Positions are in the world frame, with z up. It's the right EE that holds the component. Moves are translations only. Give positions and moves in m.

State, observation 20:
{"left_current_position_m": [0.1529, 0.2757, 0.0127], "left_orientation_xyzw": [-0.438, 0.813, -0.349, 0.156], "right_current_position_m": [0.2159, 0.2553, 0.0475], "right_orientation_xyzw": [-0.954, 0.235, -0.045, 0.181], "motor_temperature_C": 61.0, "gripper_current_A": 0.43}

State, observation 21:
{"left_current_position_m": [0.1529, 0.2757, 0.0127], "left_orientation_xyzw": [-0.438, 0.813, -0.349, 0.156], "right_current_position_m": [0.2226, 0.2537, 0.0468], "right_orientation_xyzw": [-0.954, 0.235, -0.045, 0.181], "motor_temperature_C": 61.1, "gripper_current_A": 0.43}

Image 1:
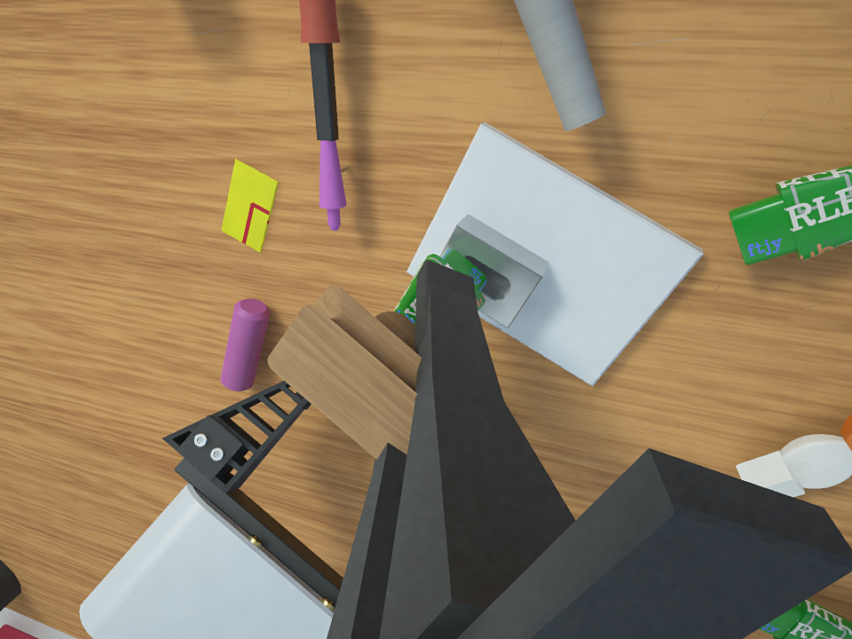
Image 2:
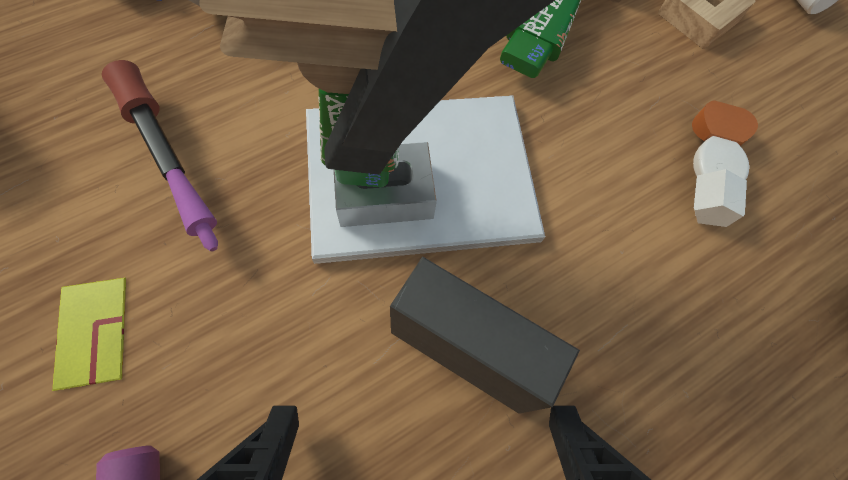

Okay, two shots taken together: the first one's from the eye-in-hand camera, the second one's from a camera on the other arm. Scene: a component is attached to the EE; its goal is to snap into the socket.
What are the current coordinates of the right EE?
[0.2226, 0.2537, 0.0468]
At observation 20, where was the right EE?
[0.2159, 0.2553, 0.0475]
